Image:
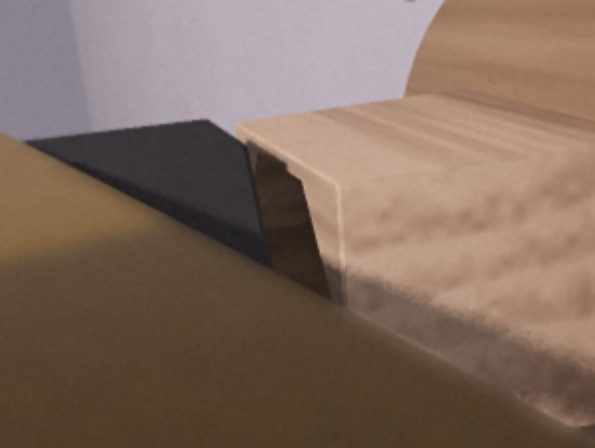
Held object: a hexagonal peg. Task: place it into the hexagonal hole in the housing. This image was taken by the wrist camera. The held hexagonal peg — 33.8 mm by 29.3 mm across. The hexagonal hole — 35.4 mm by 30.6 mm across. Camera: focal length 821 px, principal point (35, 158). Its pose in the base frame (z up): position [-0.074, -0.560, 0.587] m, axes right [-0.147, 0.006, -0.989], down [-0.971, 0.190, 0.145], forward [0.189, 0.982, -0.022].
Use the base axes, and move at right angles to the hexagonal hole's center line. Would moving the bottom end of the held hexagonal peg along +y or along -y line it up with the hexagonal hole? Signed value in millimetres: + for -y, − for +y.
-3.6
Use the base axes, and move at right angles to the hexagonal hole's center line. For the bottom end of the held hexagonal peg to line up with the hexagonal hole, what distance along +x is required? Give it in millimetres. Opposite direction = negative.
-6.0
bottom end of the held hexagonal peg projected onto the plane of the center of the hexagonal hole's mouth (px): (284, 224)
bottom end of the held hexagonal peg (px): (235, 232)
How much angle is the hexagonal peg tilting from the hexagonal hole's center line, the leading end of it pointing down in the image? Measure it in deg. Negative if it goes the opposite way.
1
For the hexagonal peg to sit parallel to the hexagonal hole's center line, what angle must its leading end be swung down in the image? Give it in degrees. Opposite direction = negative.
-1
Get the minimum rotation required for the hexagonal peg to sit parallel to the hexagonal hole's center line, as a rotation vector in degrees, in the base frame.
[-1, -1, 0]
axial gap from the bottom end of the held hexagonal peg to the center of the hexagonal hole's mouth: 6.9 mm
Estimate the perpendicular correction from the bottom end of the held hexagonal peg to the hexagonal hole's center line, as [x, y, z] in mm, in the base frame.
[-6.0, 3.6, 0.0]
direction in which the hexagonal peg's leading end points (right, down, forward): [0.99, -0.12, 0.03]
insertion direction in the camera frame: [0.99, -0.15, 0.02]
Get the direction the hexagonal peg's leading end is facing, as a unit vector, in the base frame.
[-0.02, 0.01, -1.00]
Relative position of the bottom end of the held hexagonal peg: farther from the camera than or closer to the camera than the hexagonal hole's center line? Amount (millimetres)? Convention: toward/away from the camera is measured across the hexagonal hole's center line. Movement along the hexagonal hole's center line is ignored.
3.3 mm closer
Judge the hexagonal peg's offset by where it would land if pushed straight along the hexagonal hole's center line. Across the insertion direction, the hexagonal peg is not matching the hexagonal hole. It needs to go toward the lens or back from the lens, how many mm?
Back from the lens, 3.3 mm.
